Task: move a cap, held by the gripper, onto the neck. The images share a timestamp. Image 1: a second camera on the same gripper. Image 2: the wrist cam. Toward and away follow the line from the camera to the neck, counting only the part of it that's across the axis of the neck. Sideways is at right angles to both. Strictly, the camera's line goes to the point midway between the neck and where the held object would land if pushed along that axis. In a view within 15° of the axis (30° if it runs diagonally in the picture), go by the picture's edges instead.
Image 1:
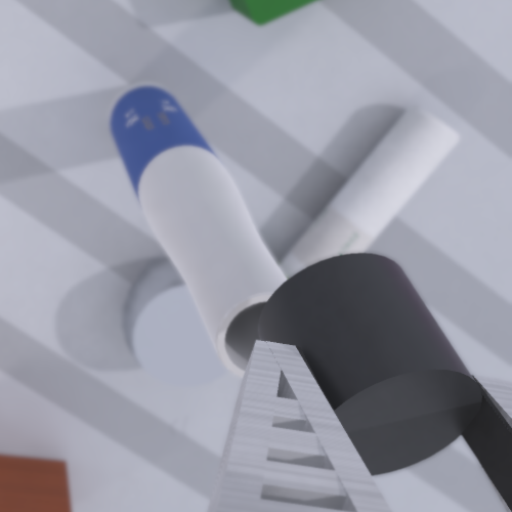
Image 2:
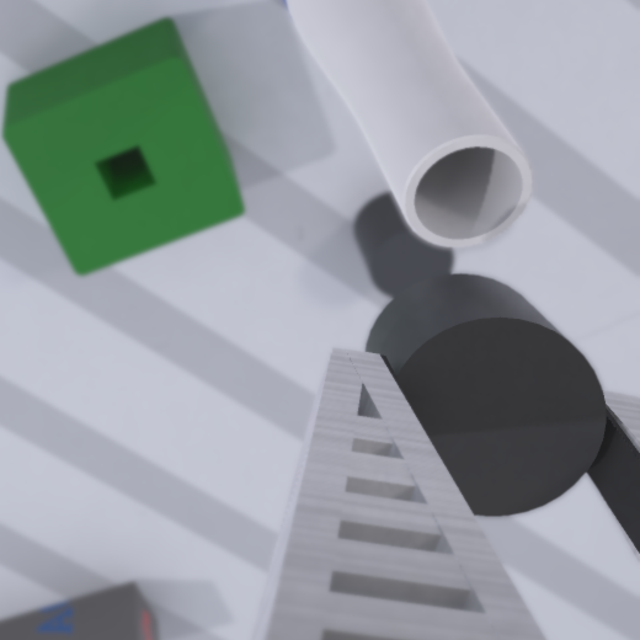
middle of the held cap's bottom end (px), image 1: (331, 307)
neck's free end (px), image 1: (265, 338)
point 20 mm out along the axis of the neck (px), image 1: (310, 419)
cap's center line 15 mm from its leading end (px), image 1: (388, 410)
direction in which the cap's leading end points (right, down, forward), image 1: [-0.16, -0.69, 0.71]
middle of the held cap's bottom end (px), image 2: (455, 360)
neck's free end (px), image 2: (468, 194)
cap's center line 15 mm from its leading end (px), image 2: (489, 411)
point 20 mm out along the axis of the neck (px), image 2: (535, 305)
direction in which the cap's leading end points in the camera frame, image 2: [0.15, -0.21, 0.96]
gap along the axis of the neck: 13.6 mm
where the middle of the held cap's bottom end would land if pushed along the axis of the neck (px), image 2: (420, 282)
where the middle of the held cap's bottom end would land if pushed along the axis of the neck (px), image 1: (297, 261)

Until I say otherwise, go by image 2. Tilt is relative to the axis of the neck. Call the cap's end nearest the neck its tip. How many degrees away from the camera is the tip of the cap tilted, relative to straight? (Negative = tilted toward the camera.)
22°

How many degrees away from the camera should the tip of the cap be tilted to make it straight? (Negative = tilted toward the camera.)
-22°

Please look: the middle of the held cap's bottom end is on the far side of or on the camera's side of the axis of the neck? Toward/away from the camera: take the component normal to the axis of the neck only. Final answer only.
far side

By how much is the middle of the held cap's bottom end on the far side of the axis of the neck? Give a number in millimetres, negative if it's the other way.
7.6
